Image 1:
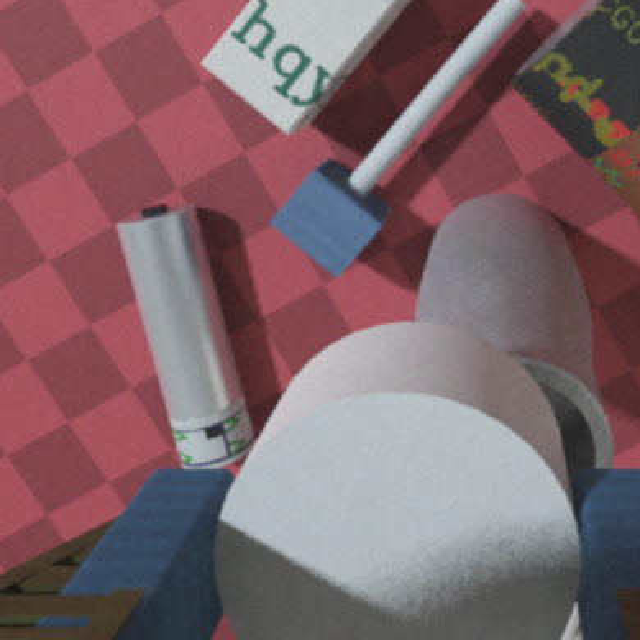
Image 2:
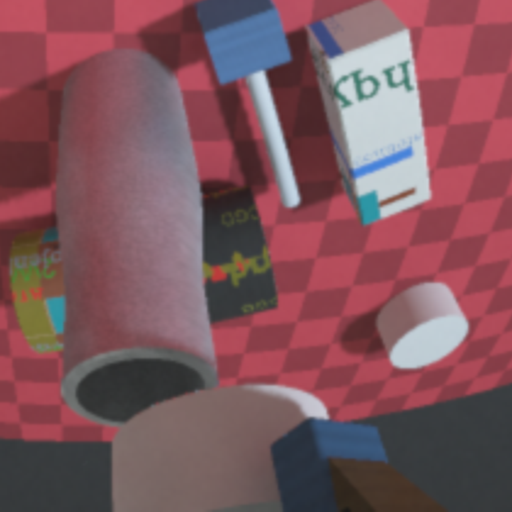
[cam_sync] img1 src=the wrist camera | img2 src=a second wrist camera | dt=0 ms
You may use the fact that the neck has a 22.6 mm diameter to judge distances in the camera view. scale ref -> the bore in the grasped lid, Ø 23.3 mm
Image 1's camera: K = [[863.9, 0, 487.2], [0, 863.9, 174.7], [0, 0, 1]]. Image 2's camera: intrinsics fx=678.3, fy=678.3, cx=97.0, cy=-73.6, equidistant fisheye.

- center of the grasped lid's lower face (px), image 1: [415, 462]
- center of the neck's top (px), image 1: [510, 458]
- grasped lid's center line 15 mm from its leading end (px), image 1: [398, 558]
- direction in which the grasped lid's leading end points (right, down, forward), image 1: [0.00, -0.16, 0.99]
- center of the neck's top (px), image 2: [140, 393]
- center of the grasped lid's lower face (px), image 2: [220, 439]
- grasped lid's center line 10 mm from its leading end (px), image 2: [230, 504]
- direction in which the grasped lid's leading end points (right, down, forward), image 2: [0.00, -0.31, 0.95]
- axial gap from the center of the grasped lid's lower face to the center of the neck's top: 11.7 mm
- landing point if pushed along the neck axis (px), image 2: [210, 370]
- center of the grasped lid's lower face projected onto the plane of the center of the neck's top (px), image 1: [424, 408]
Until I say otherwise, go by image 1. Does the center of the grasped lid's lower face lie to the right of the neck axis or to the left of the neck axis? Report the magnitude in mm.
left, 9.5 mm
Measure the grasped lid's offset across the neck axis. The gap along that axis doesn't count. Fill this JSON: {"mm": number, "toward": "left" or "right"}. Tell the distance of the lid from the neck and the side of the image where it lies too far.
{"mm": 9.5, "toward": "left"}
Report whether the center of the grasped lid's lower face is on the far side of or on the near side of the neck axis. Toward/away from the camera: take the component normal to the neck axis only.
near side
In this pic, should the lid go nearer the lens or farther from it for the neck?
Farther
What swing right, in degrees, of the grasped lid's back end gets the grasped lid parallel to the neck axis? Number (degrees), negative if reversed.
0
